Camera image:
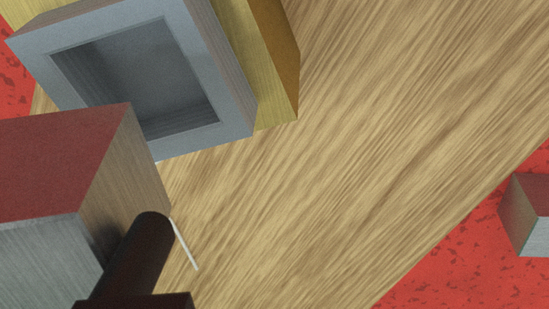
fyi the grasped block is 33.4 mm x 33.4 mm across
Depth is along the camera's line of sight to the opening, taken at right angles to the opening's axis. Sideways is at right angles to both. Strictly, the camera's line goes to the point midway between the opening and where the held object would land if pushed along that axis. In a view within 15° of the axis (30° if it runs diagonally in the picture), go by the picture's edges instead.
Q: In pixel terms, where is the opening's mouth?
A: (138, 92)
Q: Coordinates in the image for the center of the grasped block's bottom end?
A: (85, 166)
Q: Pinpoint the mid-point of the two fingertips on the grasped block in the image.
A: (55, 237)
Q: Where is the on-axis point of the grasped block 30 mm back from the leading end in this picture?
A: (35, 263)
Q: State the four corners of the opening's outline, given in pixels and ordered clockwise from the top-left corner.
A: (47, 57), (162, 20), (219, 123), (118, 151)
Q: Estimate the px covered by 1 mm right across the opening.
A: 3.4
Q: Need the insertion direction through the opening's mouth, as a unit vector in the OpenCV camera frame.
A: [-0.03, -0.58, 0.81]
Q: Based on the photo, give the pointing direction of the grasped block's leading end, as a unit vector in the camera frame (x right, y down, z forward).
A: [-0.13, -0.55, 0.83]
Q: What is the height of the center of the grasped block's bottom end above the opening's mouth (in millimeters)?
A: 35 mm
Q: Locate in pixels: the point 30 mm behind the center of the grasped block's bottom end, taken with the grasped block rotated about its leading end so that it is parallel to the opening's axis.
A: (21, 268)
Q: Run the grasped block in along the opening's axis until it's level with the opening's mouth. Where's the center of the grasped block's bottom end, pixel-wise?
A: (131, 93)
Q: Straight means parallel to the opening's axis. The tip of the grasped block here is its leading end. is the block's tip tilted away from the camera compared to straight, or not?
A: yes
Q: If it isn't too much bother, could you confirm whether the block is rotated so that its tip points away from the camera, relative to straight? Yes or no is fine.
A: Yes
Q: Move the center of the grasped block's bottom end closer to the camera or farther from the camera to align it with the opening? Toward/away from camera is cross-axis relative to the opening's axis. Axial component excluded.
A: Closer
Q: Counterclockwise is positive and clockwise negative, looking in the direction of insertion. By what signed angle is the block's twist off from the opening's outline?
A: -12.2°
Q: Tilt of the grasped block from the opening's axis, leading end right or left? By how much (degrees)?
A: Left, 3.2 degrees
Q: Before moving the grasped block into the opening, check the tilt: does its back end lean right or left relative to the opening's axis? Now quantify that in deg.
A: Right, 3.2 degrees
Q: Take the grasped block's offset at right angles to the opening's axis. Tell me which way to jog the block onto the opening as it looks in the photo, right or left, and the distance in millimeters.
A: Right, 1 millimeter
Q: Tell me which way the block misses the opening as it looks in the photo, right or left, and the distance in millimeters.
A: Left, 1 millimeter
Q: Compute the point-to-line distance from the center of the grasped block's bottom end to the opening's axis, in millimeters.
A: 2 mm
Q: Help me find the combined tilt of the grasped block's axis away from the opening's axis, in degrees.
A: 6.1 degrees
